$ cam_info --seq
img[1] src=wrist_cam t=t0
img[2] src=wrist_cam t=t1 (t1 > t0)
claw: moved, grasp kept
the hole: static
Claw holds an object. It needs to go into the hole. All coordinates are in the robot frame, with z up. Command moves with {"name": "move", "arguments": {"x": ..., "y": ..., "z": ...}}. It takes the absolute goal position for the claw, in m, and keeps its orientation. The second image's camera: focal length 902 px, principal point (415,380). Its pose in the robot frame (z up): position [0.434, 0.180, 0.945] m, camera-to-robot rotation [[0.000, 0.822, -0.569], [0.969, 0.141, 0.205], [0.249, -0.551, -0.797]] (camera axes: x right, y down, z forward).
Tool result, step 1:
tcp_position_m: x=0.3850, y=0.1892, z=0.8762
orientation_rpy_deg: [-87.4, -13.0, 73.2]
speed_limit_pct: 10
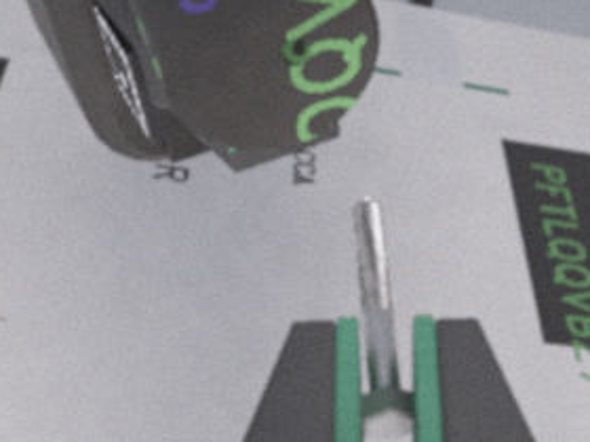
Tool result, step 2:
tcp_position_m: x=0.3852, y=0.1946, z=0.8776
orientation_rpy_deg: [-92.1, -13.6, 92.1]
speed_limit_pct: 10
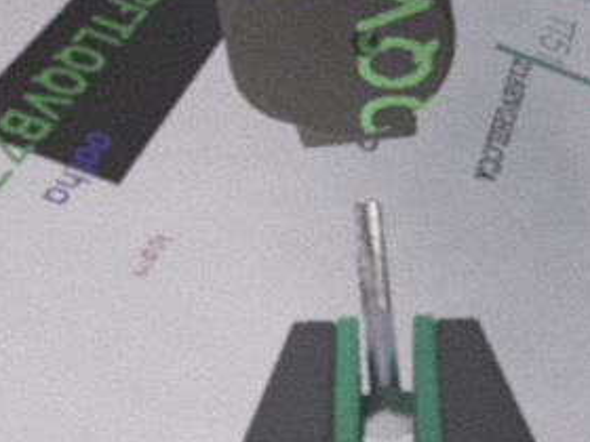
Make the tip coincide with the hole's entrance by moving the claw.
{"name": "move", "arguments": {"x": 0.3597, "y": 0.1934, "z": 0.8786}}
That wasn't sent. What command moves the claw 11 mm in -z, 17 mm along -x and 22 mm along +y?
{"name": "move", "arguments": {"x": 0.3682, "y": 0.2166, "z": 0.8666}}
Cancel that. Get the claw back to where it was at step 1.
{"name": "move", "arguments": {"x": 0.3850, "y": 0.1892, "z": 0.8762}}
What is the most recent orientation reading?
[-92.1, -13.6, 92.1]
